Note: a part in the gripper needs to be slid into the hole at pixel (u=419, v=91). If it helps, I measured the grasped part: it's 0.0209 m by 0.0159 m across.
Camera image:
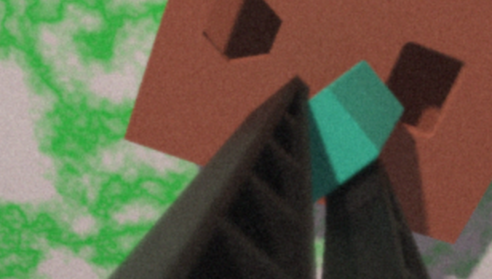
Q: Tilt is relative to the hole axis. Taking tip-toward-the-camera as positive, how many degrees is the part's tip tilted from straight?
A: -19 degrees
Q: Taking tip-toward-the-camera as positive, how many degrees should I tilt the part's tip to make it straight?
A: 19 degrees
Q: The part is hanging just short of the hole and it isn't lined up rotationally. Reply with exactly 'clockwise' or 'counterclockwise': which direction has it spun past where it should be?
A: clockwise
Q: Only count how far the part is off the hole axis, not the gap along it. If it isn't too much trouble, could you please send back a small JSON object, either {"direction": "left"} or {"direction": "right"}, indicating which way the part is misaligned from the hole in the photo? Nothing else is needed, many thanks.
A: {"direction": "left"}
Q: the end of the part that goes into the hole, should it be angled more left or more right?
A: left
